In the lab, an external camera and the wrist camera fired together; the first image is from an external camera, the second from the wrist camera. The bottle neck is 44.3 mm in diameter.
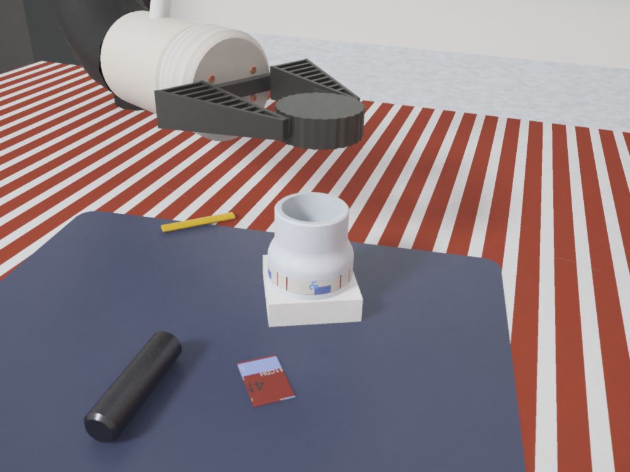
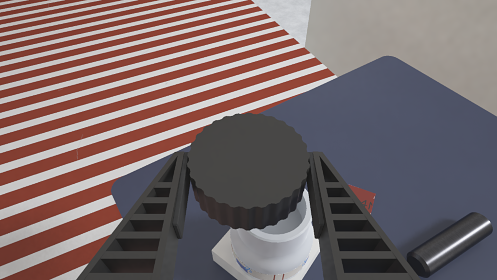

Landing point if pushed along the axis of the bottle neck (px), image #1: x=317, y=194
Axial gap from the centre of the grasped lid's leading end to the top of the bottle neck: 39 mm
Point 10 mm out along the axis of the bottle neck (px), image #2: x=275, y=195
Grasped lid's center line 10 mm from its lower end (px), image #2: x=248, y=165
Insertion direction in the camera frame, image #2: [0.00, 0.68, 0.74]
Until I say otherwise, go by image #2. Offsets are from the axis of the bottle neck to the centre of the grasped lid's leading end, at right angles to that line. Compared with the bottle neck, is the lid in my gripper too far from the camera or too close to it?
It's too close to the camera.
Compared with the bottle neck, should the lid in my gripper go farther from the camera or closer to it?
It should go farther from the camera.
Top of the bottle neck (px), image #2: x=274, y=204
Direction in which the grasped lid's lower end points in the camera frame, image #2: [0.00, 0.67, 0.74]
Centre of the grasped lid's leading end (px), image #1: x=319, y=134
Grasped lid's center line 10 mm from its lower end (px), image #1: x=319, y=117
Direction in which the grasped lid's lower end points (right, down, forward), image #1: [-0.02, 0.87, 0.49]
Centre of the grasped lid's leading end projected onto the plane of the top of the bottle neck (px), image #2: x=248, y=221
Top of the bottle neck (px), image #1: x=312, y=207
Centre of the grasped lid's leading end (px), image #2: x=248, y=178
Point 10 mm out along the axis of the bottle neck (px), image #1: x=312, y=192
